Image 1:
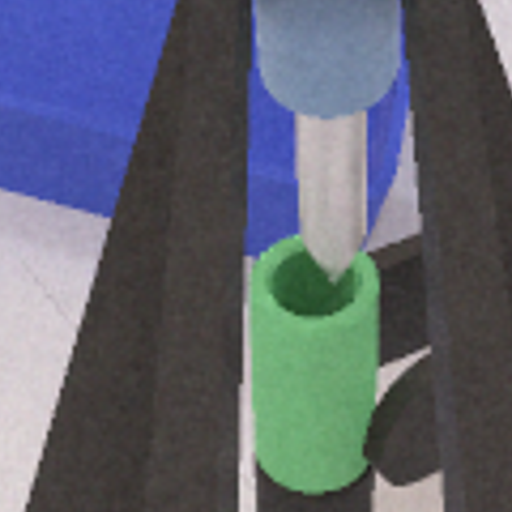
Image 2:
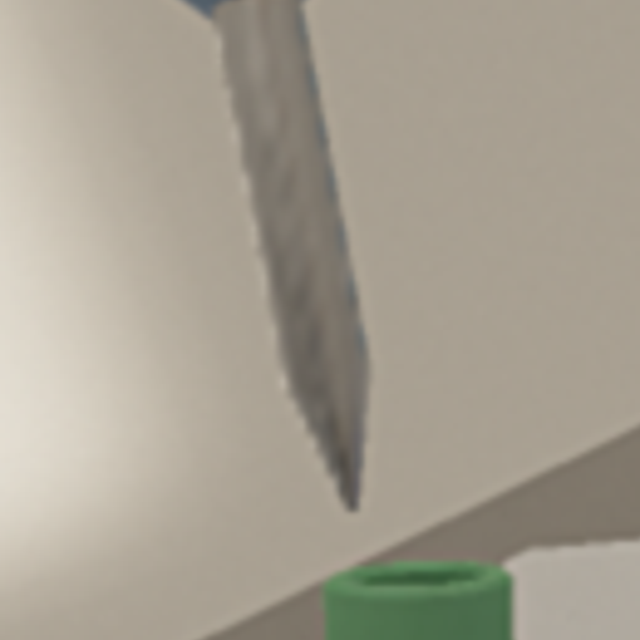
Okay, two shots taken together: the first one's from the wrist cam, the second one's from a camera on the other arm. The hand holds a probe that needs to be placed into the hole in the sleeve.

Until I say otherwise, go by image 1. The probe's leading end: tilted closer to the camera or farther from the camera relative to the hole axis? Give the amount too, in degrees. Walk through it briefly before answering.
If it were straight, the probe would be seen about 41° from end-on
It's seen about 29° from end-on
Its rear end leans 41 - 29 = 12° closer to the camera, so its leading end points farther from the camera
=> 12 deg farther
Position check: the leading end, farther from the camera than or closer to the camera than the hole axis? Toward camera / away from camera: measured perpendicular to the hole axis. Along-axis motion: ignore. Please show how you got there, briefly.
Image 1: leading end at (334, 280), hole at (313, 279)
Image 2: leading end at (352, 512), hole at (417, 574)
Let g be the gap along the axis, d the offset away from image 1's camera, and s the offset to the right in image 1
s ≈ 1.9 mm
In image 1 it looks 0.0 mm out along the axis: 0.65 g + 0.76 d - 0.01 s = 0.0
In image 2 it looks 4.0 mm out along the axis: 0.99 g - 0.1 d - 0.13 s = 4.0
Solving: g = 4.0 mm, d = -3.4 mm
=> Closer
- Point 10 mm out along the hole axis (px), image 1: (313, 203)
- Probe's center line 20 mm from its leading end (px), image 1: (331, 156)
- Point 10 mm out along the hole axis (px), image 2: (411, 414)
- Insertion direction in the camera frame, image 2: [0.04, 0.98, 0.21]
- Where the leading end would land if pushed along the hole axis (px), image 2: (355, 575)
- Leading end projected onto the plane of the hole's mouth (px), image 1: (334, 310)
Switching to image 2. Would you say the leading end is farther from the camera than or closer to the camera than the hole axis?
Farther
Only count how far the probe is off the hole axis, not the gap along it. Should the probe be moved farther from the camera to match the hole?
No
